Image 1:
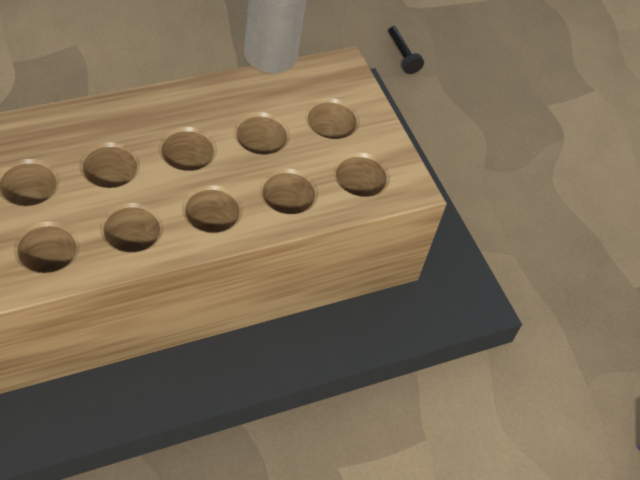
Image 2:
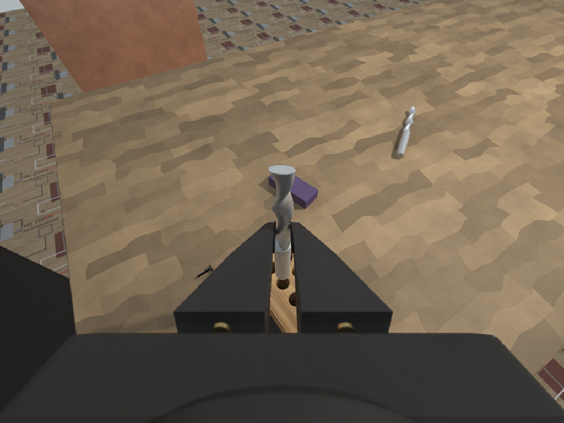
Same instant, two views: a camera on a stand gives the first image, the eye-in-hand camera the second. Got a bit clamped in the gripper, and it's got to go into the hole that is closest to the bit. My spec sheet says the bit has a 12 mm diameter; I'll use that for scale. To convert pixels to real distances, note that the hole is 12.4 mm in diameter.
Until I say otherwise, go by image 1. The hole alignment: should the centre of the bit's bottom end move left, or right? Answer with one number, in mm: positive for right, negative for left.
0.1
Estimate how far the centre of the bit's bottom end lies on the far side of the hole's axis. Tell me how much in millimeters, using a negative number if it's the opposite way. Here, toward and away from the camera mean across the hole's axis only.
0.0
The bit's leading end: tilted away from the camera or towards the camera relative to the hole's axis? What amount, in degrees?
0.0°
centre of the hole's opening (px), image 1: (262, 133)
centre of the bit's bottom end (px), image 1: (270, 57)
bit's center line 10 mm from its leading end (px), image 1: (274, 23)
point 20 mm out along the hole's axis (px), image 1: (269, 74)
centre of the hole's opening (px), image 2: (282, 282)
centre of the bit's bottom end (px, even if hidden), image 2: (282, 273)
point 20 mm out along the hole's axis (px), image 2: (282, 275)
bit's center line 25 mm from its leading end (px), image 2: (282, 262)
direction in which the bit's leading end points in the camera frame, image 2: [0.00, 0.55, 0.83]
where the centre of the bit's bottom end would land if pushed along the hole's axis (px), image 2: (282, 282)
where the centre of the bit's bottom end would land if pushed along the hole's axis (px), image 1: (261, 133)
